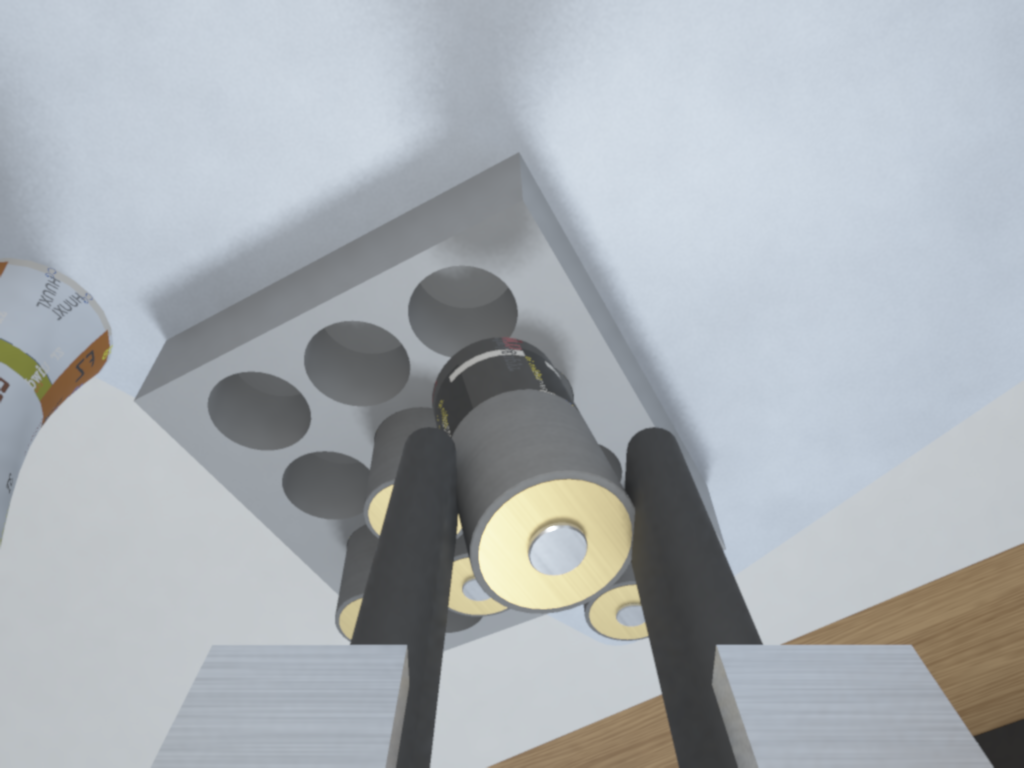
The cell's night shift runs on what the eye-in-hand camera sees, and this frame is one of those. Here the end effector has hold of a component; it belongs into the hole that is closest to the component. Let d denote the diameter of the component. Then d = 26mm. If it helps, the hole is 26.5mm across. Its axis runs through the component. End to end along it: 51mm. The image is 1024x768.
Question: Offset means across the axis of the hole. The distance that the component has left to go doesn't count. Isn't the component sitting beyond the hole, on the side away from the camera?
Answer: No
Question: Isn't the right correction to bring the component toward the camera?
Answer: No
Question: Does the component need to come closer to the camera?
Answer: No.
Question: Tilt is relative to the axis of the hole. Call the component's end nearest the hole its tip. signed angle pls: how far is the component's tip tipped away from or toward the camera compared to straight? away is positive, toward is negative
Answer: +11°
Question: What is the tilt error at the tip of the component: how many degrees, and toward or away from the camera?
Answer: 11° away from the camera
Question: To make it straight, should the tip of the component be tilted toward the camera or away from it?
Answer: The tip should be tilted 11° toward the camera.
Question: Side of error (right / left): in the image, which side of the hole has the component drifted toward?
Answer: Right
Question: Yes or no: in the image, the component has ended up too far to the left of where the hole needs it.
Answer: No
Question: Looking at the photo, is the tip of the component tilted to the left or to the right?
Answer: To the left.
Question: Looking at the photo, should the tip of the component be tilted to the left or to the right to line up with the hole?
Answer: To the right.
